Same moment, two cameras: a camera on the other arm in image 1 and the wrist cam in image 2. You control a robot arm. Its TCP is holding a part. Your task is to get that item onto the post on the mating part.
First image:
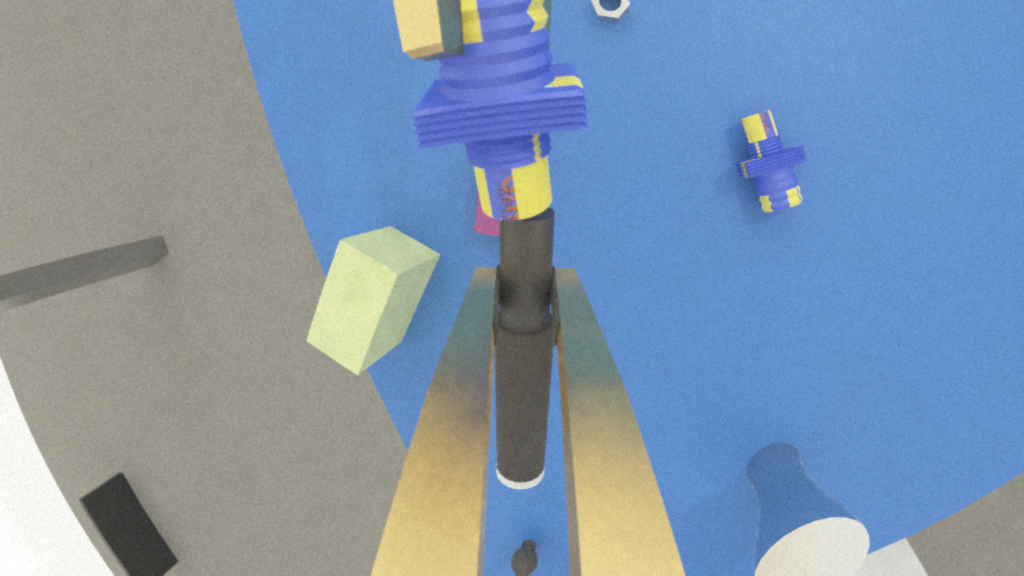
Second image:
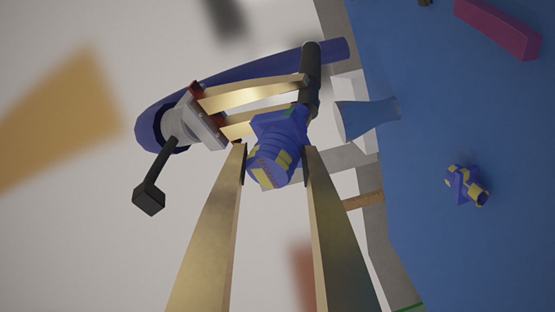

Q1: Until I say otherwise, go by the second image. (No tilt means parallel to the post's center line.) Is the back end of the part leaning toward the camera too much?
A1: Yes

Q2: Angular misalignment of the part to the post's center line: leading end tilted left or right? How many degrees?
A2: 13.8° right

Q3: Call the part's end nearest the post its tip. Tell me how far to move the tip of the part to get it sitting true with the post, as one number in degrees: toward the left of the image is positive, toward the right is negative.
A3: 13.8°
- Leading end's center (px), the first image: (516, 202)
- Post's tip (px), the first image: (527, 211)
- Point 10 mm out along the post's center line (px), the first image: (527, 184)
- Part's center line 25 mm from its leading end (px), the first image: (506, 132)
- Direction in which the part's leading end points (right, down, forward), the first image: [0.13, 0.76, 0.64]
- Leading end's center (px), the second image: (298, 114)
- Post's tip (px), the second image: (307, 111)
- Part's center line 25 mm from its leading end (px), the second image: (288, 132)
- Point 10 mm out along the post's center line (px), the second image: (306, 119)
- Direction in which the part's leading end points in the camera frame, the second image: [0.36, -0.67, 0.65]
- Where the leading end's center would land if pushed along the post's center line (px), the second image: (298, 110)
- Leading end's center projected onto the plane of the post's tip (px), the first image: (516, 217)
